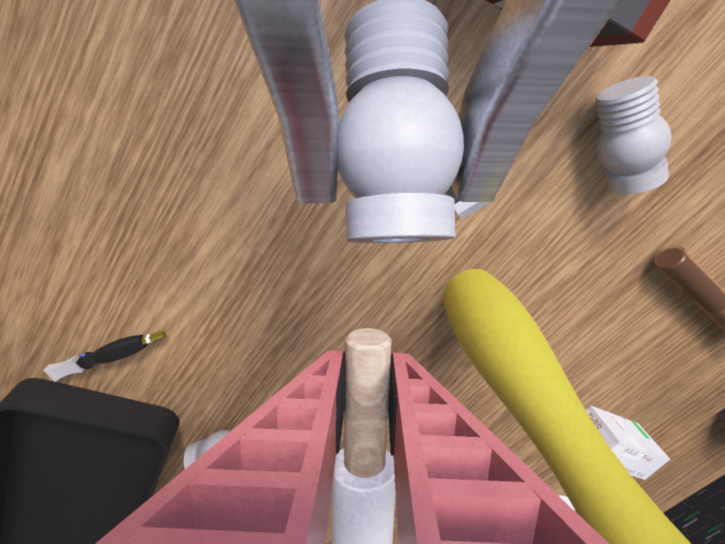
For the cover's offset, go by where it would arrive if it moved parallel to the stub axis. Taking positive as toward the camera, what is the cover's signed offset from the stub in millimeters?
+10.9 mm
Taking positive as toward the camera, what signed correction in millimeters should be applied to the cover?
-10.9 mm
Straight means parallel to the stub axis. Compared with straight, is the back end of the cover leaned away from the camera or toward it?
Away from the camera
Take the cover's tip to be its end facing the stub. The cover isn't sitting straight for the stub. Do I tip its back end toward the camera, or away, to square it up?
Toward
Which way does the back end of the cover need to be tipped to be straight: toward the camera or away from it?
The back end needs to be tipped toward the camera.
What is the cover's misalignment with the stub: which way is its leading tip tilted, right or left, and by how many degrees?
Right, 4 degrees
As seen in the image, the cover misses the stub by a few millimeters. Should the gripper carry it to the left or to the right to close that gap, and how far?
To the left, 6.9 mm
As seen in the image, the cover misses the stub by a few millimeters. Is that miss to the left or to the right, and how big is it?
To the right, 6.9 mm
